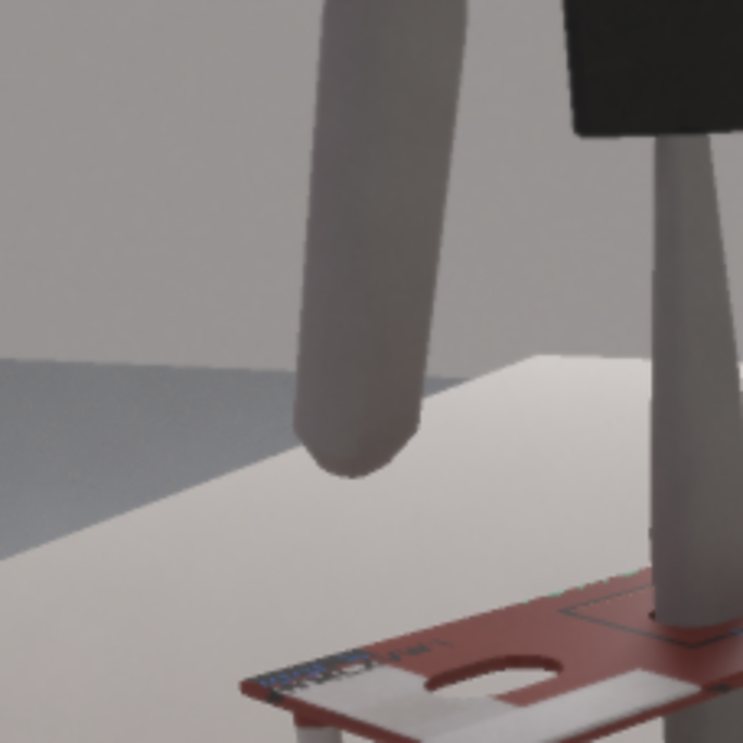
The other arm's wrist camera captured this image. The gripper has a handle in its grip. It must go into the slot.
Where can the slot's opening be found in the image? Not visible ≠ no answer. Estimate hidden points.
(494, 675)
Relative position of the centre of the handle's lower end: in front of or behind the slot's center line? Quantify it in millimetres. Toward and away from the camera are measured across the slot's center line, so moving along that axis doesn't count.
Behind, 6 mm
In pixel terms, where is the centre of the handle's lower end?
(353, 459)
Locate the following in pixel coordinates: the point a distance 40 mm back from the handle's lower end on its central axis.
(390, 80)
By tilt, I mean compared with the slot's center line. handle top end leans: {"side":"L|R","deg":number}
{"side":"R","deg":12}
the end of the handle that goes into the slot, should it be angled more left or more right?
right
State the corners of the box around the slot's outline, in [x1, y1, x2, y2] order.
[424, 654, 563, 698]
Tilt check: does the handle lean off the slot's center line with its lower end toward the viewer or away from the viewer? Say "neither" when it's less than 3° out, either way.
Away
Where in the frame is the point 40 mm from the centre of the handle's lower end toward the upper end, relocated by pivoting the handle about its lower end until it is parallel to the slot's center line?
(293, 45)
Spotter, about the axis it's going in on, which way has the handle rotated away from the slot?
Counterclockwise
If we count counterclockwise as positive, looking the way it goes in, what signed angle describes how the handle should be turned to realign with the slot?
-19°
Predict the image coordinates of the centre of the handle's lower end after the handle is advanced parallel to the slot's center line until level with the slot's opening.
(384, 667)
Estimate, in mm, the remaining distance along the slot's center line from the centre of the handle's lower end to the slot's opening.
24 mm
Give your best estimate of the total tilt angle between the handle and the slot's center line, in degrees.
22°
